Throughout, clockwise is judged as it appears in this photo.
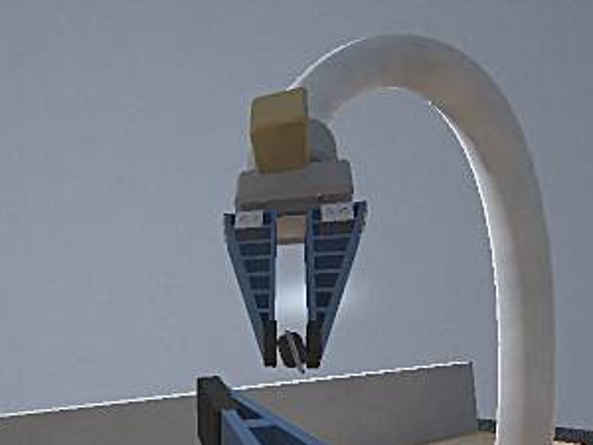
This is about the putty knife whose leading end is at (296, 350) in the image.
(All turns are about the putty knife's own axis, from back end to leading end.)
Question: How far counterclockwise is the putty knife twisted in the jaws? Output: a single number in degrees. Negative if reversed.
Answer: 19

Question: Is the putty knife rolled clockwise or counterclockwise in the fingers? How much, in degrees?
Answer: Counterclockwise, 19 degrees
